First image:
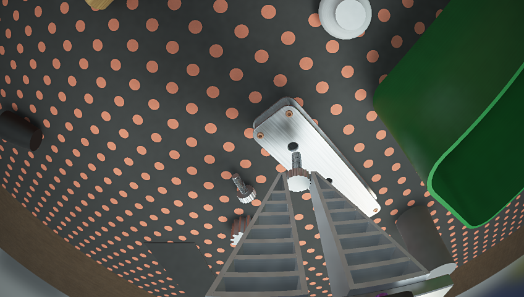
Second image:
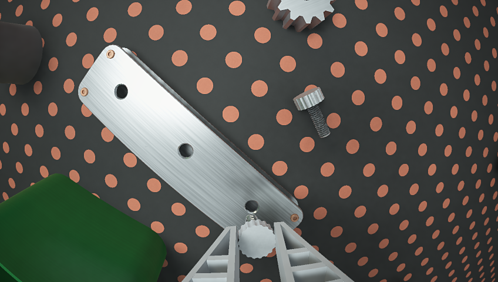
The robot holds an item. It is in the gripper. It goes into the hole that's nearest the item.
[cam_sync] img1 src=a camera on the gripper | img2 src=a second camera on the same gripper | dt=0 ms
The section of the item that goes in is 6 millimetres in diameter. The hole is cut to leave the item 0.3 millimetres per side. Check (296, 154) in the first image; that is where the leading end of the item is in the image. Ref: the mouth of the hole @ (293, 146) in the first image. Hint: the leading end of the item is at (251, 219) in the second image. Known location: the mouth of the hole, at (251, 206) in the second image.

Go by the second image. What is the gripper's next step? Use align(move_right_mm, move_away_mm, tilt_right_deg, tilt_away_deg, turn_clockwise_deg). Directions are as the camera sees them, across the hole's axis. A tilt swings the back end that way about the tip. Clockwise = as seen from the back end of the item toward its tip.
align(0.9, -1.3, -3, 8, 0)
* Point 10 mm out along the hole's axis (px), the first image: (294, 156)
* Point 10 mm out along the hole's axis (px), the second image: (253, 216)
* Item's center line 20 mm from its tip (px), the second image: (256, 238)
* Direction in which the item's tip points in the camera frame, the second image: [-0.07, -0.06, 1.00]
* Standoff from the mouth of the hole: 1.03 cm
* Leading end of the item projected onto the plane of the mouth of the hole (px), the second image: (250, 209)
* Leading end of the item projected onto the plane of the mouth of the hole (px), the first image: (294, 145)
